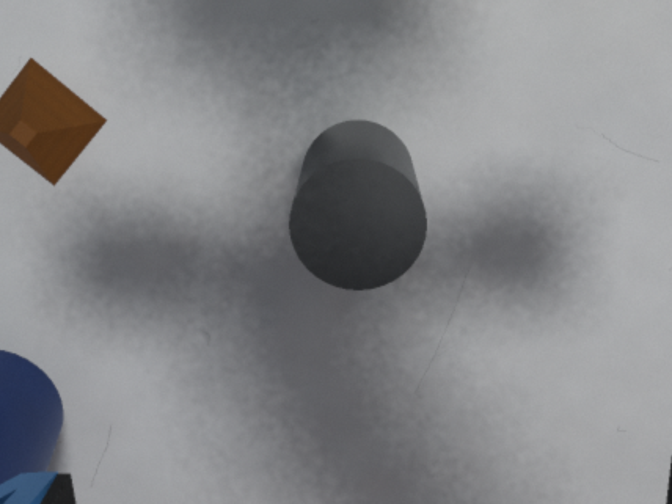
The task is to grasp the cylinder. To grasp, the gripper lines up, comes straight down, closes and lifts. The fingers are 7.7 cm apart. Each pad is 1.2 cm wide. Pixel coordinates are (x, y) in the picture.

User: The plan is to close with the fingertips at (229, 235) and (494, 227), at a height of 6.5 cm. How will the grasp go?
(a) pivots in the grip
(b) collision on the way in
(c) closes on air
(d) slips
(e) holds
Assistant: c
